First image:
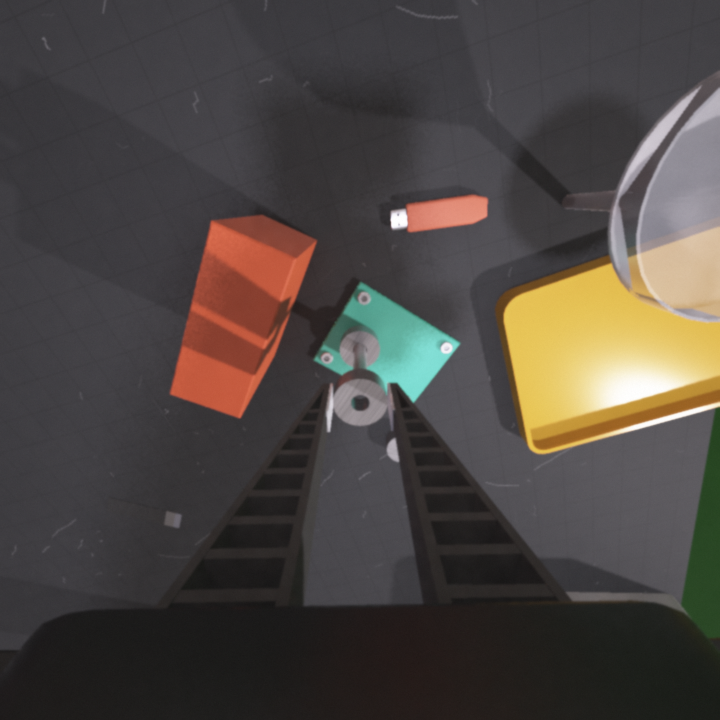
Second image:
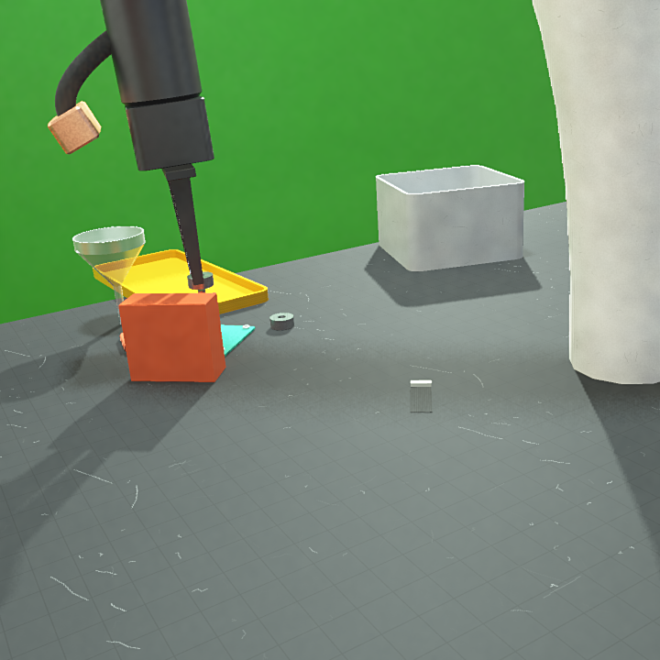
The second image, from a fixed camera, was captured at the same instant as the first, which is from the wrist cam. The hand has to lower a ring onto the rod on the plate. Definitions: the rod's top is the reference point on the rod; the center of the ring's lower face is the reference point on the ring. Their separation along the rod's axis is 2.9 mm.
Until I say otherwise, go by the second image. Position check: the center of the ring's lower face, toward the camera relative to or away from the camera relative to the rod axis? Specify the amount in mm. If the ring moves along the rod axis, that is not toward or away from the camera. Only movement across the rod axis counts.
0.2 mm toward
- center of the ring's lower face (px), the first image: (360, 391)
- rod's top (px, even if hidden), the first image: (360, 387)
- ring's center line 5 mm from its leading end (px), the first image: (360, 398)
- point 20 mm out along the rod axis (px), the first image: (361, 416)
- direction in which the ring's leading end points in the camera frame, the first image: [-0.01, -0.42, 0.91]
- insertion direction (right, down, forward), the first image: [-0.01, -0.42, 0.91]
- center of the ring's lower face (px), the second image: (201, 286)
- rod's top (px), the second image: (201, 289)
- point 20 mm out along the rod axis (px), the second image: (198, 264)
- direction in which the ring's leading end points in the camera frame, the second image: [0.07, 0.94, 0.35]
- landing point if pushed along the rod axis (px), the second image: (201, 289)
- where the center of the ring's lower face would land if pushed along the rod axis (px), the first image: (360, 387)
